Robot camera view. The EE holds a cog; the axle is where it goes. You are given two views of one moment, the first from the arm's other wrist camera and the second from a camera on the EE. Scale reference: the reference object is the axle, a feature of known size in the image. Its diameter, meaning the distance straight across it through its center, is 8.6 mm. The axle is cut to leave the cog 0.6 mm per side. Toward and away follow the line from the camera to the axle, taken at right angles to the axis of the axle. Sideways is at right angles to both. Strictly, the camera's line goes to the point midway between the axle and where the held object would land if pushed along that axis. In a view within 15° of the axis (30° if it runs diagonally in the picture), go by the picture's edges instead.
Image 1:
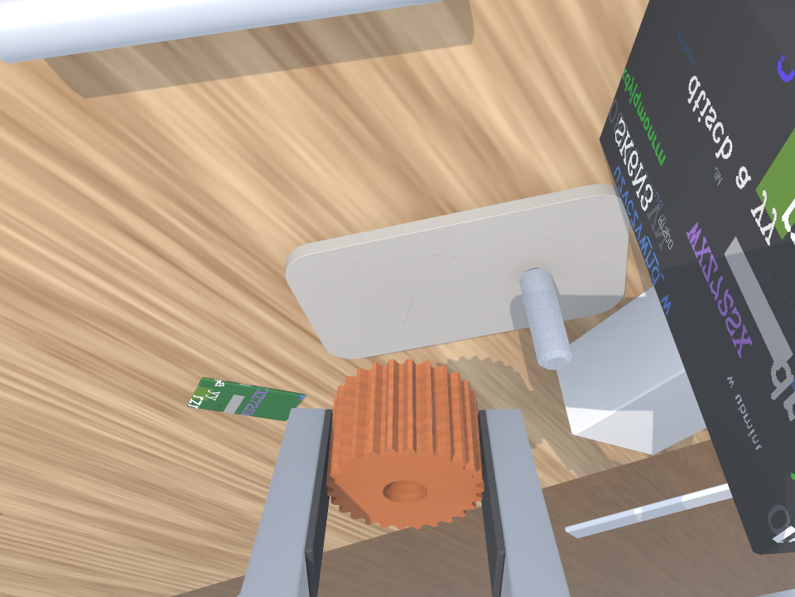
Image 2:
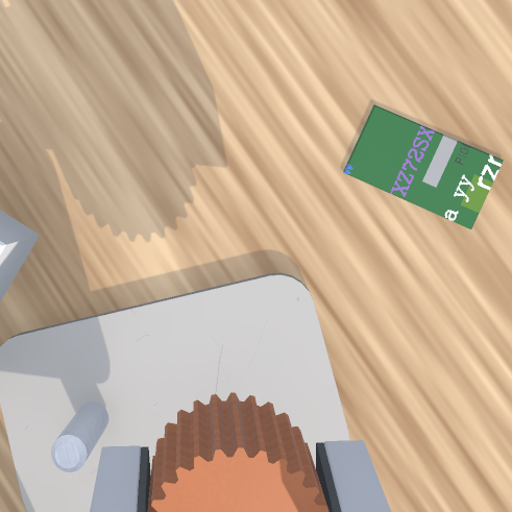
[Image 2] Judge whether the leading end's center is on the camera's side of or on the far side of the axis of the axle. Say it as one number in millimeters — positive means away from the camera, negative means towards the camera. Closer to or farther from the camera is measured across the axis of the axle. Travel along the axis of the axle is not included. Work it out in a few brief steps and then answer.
Image 2: leading end at x=231, y=469, axle at x=67, y=455
Image 1: leading end at x=405, y=404, axle at x=556, y=363
Let g be the gap along the axis, d the offset away from image 2's camera, and s the offset to the right in image 2
s ≈ 34.8 mm
In image 2 it looks -17.6 mm out along the axis: 0.42 g + 0.89 d - 0.2 s = -17.6
In image 1 it looks 1.8 mm out along the axis: 0.87 g - 0.37 d - 0.32 s = 1.8
Solving: g = 8.1 mm, d = -15.8 mm
So: -15.8
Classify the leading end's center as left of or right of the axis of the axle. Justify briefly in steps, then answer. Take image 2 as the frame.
Leading end at x=231, y=469, axle at x=67, y=455
Gap along the axis ≈ 8.0 mm
Pushed straight on, it lands at x=233, y=455
Its miss has a component of 154.6 px right
Scale that way ≈ 4.45 px/mm
Offset = 154.6 / 4.45 = 34.7 mm
So: right
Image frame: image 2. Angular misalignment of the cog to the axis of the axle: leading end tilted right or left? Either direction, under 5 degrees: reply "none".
left
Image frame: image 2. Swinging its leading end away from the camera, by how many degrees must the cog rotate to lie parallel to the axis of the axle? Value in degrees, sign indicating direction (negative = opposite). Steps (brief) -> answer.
Leading end at x=231, y=469
10 mm back along its center line: x=234, y=496
If it were straight, that would be at x=229, y=489
The difference has a component of 4.6 px away from the camera
At about 4.96 px/mm, that's 4.6 / 4.96 = 0.9 mm
Its back end leans asin(0.9 / 10) = 5° that way, so its leading end points towards the camera
So: 5
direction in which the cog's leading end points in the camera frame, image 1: [0.01, -0.71, 0.70]
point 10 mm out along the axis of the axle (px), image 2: x=55, y=472
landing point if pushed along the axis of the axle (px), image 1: x=402, y=375
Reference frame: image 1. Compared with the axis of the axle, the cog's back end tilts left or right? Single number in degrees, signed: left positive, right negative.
4
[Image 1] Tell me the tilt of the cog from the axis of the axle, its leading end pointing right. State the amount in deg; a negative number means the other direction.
4
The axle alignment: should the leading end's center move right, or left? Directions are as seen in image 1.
right
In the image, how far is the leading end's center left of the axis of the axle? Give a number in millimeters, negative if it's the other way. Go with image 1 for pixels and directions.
37.7
